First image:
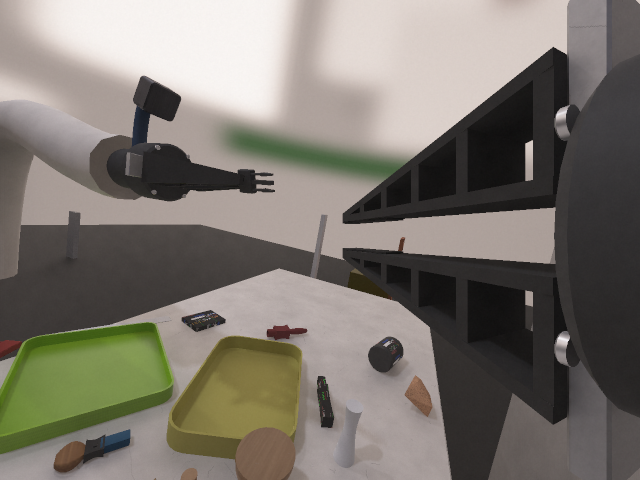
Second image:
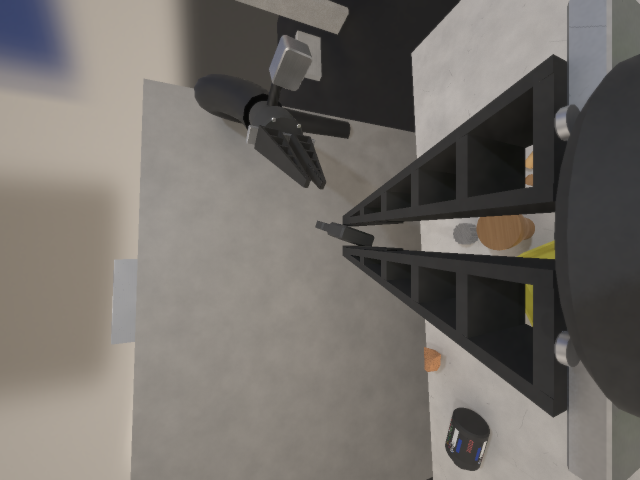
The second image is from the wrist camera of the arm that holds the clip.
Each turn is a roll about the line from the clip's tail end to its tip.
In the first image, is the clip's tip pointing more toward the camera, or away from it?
Toward
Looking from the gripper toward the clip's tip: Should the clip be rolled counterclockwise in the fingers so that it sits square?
Yes
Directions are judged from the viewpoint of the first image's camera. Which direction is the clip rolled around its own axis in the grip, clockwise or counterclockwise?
Counterclockwise
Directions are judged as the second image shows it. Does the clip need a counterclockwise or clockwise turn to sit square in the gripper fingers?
Counterclockwise
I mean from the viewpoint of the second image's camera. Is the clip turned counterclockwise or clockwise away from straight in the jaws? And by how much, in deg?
Clockwise, 16°
